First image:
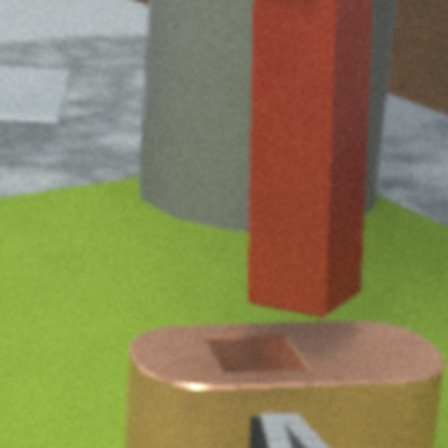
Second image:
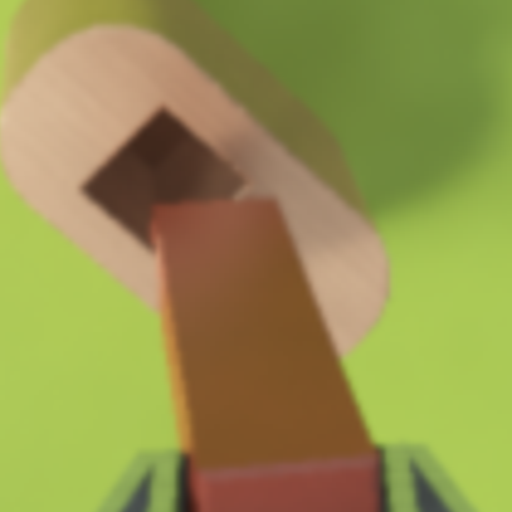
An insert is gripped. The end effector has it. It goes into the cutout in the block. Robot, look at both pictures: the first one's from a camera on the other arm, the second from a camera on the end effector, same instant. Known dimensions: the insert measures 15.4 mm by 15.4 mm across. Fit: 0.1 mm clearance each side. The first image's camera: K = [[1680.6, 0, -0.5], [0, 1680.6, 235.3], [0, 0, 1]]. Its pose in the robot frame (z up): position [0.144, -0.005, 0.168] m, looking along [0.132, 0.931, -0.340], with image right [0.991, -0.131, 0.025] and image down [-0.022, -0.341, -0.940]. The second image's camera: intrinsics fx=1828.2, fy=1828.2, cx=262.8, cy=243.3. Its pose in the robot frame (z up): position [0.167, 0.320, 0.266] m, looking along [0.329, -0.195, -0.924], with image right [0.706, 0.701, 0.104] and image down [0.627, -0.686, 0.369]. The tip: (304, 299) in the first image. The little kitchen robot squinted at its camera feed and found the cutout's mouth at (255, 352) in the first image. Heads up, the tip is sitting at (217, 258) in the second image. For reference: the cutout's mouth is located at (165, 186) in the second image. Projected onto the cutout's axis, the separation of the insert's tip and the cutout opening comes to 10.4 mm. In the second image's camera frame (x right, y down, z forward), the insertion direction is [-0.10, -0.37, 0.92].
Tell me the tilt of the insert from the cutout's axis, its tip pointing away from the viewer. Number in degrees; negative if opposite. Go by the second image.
4
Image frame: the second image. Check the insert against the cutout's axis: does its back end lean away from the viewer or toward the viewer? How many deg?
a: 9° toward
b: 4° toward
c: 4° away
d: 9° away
b
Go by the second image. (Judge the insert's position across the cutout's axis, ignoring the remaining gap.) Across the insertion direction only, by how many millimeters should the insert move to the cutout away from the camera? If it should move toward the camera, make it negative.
-6.9 mm
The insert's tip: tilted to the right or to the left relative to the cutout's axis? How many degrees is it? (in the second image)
1° left
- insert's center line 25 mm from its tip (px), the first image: (308, 167)
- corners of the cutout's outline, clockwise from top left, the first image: (203, 337), (284, 334), (309, 369), (225, 371)
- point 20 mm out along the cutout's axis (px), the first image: (263, 251)
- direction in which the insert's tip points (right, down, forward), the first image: [0.03, 0.95, 0.30]
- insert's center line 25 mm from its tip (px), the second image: (235, 328)
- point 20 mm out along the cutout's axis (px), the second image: (174, 243)
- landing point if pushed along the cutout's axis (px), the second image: (211, 228)
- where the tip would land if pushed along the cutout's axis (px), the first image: (299, 351)
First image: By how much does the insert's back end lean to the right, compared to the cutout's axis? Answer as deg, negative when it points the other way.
-3
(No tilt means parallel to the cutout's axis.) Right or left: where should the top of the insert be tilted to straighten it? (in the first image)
right
